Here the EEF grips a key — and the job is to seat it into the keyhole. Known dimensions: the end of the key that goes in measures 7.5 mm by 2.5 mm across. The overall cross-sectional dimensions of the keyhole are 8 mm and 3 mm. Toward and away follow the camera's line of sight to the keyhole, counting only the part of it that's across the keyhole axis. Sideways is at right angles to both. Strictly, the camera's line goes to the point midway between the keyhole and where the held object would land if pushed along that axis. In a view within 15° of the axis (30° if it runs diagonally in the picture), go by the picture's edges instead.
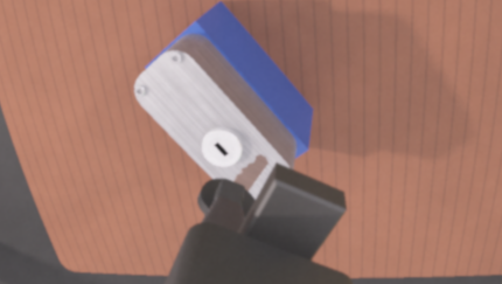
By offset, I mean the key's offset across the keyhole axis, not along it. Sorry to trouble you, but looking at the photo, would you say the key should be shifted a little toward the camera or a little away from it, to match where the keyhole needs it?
away
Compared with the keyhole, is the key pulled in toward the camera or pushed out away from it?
Pulled in
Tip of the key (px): x=262, y=157
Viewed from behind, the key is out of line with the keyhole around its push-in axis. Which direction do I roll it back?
Clockwise
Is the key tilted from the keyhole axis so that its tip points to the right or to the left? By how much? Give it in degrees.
Right, 11.3°
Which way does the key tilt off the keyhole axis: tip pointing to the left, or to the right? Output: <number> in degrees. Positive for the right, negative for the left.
+11.3
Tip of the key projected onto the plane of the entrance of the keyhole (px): x=268, y=135
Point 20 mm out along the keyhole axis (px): x=211, y=170
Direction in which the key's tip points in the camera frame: [0.25, -0.50, 0.83]
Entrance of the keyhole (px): x=221, y=149
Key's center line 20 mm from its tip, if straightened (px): x=255, y=182
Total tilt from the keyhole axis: 11.3°
